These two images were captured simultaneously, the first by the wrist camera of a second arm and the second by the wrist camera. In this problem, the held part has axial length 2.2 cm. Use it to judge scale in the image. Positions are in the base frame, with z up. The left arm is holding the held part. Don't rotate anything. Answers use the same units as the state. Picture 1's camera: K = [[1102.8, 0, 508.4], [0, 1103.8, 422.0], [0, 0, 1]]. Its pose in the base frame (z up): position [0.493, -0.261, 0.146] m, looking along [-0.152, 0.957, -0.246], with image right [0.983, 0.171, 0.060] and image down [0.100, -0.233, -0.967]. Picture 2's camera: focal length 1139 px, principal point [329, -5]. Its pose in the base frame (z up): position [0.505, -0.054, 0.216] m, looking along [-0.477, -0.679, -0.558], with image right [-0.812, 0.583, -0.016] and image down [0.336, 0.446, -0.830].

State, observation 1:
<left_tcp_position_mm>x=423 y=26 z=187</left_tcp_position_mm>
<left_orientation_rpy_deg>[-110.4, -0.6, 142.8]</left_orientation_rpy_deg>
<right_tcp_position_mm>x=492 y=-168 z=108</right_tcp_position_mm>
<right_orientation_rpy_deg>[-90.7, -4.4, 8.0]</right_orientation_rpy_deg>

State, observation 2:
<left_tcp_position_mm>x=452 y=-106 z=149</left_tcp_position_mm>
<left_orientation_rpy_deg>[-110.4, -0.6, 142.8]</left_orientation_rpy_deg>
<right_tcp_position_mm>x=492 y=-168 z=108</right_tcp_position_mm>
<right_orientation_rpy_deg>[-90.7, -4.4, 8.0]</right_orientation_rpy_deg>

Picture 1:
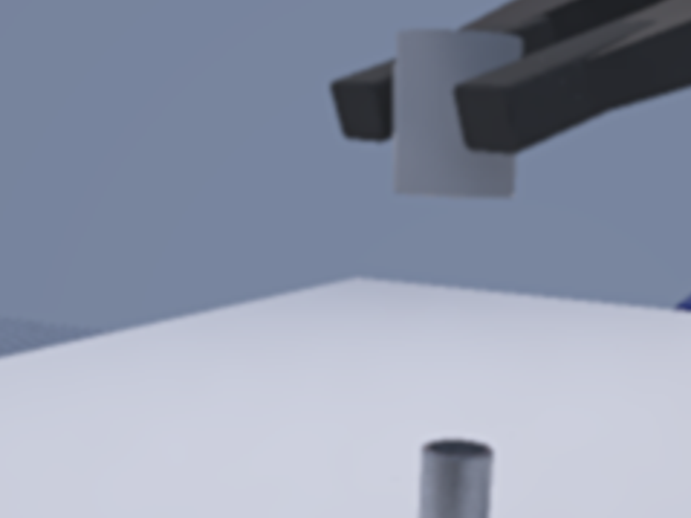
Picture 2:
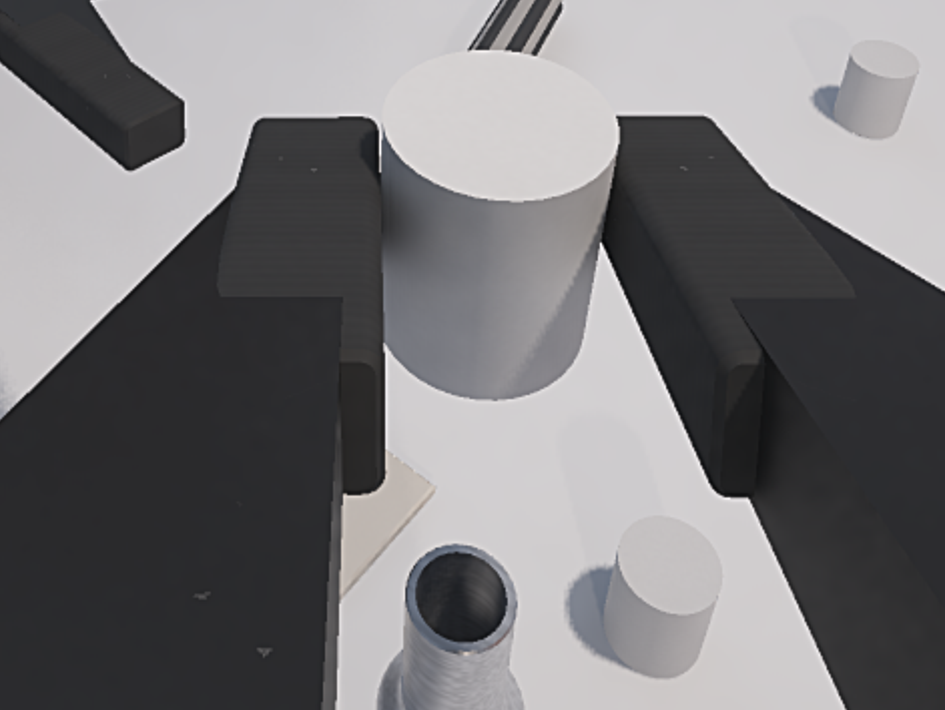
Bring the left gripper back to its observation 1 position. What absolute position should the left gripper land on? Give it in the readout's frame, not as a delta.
x=423 y=26 z=187

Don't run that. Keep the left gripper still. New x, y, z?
x=452 y=-106 z=149

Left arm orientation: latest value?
[-110.4, -0.6, 142.8]
